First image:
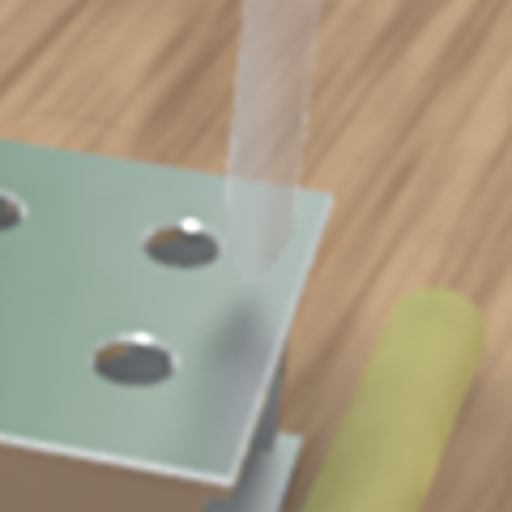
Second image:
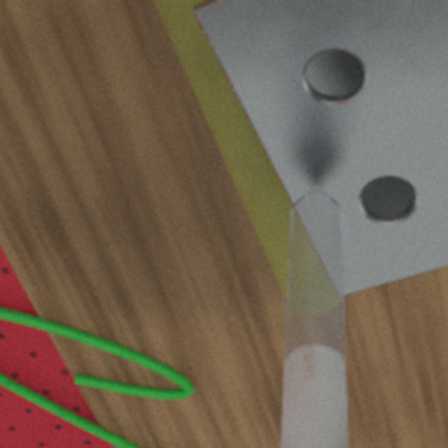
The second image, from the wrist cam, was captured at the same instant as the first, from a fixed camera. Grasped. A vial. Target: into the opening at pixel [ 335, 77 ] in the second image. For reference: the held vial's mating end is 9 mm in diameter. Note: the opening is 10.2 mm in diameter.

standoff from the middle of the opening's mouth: 2.0 mm
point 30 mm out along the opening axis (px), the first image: (149, 154)
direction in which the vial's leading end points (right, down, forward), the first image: [-0.01, 0.74, 0.67]
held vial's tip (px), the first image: (252, 279)
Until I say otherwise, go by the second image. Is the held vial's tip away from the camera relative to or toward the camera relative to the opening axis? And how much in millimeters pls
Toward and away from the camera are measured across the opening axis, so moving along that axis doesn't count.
away, 22.0 mm
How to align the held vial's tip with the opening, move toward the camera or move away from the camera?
toward
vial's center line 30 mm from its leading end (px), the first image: (274, 74)
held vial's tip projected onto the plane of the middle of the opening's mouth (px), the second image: (316, 183)
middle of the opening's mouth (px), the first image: (133, 360)
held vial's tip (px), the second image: (316, 189)
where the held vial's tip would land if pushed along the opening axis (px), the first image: (250, 292)
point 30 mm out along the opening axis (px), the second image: (337, 169)
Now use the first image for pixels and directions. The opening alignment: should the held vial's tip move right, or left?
left
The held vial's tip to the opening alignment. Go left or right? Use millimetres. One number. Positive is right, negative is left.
-14.1
